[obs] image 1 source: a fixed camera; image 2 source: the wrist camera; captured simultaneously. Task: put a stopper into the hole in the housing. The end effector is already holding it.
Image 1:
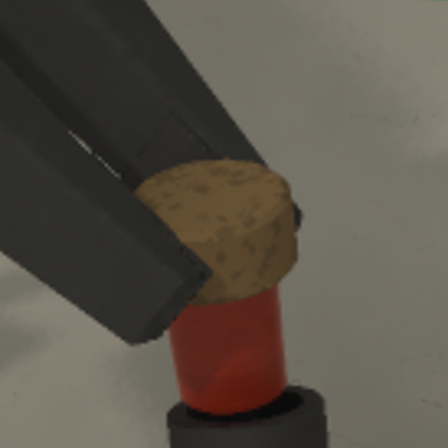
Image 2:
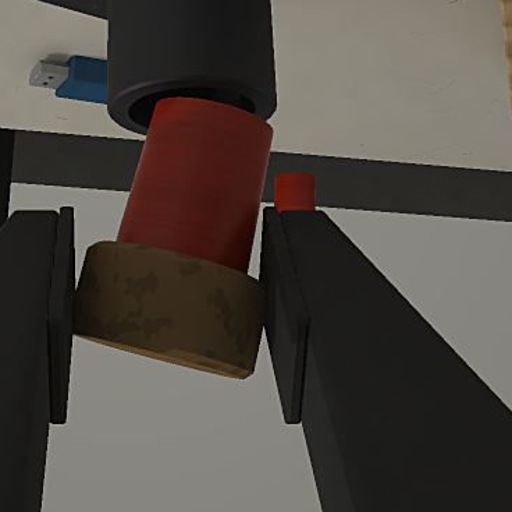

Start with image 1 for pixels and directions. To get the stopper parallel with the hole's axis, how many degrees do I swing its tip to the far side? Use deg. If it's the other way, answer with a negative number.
-15
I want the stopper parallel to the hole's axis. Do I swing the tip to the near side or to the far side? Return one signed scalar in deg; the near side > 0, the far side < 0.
15
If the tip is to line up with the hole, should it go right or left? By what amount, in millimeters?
Right, 2 mm
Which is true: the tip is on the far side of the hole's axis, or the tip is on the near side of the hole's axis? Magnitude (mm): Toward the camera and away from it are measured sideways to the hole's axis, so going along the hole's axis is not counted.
Far side, 4 mm
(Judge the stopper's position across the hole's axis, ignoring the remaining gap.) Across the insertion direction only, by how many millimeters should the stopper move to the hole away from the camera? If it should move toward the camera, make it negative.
-4 mm
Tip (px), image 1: [233, 384]
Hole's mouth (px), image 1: [245, 405]
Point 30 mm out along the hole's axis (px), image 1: [225, 215]
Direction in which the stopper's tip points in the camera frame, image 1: [0.09, 0.86, 0.50]
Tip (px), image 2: [214, 119]
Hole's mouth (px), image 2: [191, 112]
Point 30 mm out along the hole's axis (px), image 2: [197, 322]
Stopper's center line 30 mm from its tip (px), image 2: [163, 332]
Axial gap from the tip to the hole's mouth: 2 mm
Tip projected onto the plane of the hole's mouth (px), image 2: [213, 103]
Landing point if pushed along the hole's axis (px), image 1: [234, 399]
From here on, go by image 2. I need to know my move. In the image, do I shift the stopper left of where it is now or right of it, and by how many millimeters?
Left of it, 3 mm
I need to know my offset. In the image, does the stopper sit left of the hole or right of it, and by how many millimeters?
Right of it, 3 mm
